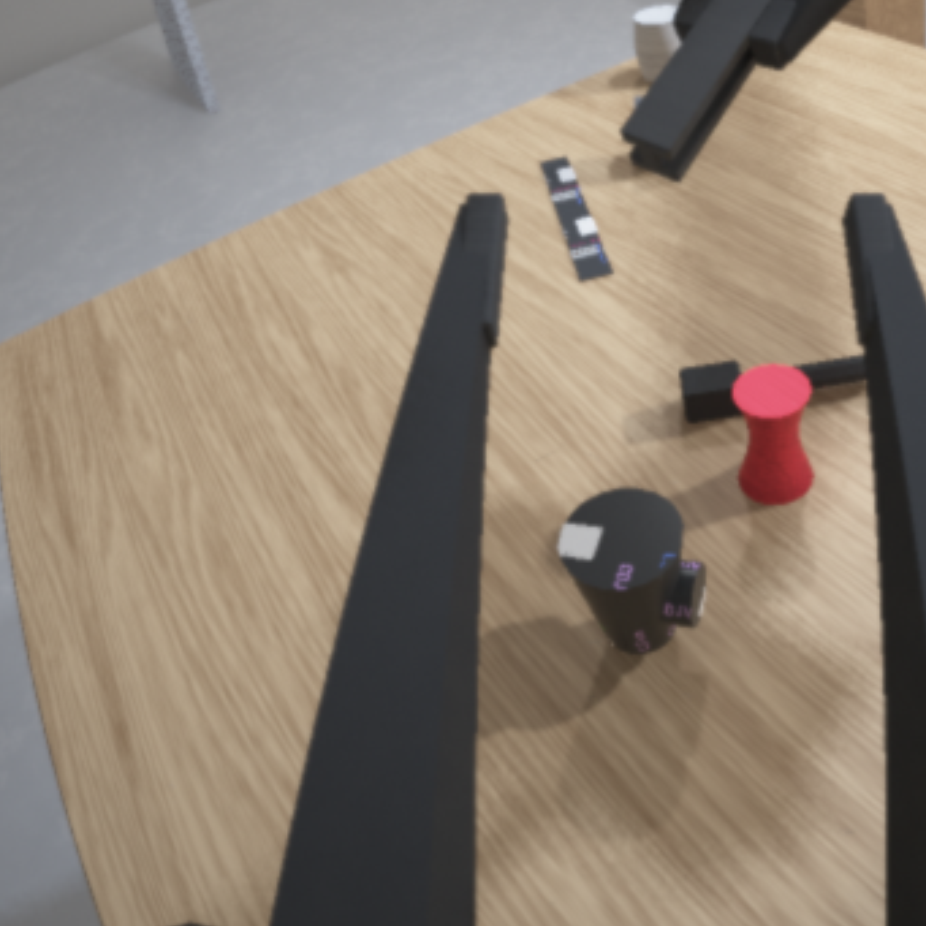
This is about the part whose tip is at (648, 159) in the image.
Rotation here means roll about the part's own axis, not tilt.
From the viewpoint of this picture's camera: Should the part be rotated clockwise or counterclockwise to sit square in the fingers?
Counterclockwise
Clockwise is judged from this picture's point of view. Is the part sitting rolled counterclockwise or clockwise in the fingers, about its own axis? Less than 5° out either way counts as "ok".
Clockwise
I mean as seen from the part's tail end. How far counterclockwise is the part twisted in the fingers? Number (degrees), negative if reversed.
+10
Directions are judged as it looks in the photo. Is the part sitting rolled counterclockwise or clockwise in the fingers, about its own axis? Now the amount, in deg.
Clockwise, 10°
